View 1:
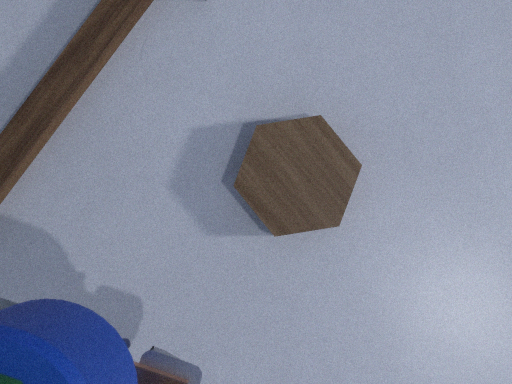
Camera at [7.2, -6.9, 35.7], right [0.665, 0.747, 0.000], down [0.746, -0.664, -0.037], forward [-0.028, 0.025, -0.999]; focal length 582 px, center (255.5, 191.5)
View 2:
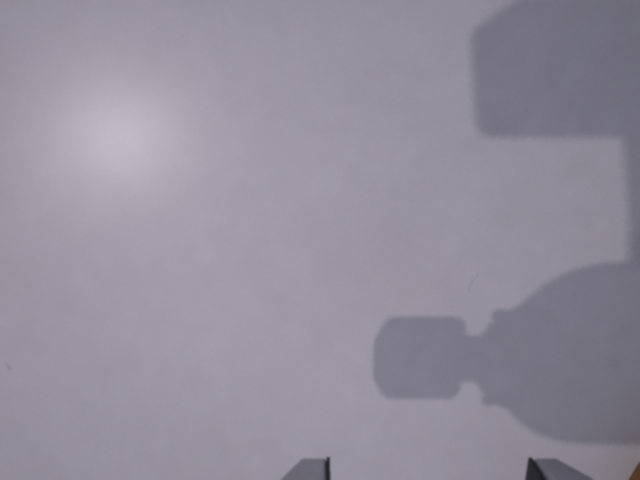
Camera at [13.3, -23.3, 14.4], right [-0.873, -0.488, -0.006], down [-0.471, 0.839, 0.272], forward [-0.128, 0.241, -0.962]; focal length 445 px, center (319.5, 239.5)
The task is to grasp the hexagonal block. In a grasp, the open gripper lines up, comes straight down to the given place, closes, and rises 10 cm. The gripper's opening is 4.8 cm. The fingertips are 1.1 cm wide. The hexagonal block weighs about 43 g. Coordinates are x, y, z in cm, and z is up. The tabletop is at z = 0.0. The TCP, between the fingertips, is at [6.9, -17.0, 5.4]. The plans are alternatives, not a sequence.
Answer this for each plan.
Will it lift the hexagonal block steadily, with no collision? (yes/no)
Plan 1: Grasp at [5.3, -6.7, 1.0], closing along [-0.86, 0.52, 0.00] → no
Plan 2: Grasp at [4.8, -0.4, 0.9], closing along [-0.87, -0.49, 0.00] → no
